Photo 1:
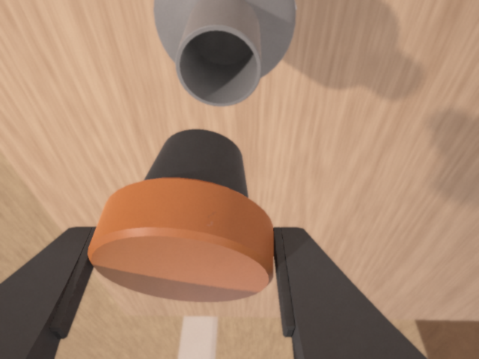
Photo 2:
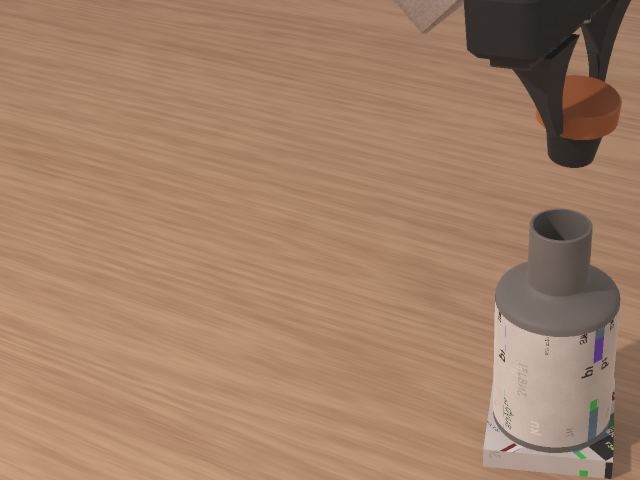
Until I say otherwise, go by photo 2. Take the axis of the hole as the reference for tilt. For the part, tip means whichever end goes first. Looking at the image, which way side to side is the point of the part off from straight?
Left

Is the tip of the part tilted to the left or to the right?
The tip is tilted to the left.

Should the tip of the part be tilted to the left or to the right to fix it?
The tip should be tilted to the right.

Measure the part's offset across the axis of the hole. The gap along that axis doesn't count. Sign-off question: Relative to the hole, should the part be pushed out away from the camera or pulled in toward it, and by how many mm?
Out away from the camera, 2.9 mm

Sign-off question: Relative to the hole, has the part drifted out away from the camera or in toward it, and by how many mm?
In toward the camera, 2.9 mm

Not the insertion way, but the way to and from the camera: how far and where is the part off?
2.9 mm too close to the camera

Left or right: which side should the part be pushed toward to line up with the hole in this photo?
left

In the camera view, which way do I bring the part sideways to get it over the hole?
To the left

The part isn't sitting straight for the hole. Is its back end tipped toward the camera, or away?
Toward

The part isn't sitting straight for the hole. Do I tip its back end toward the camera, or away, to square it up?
Away

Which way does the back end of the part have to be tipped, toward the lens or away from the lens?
Away from the lens
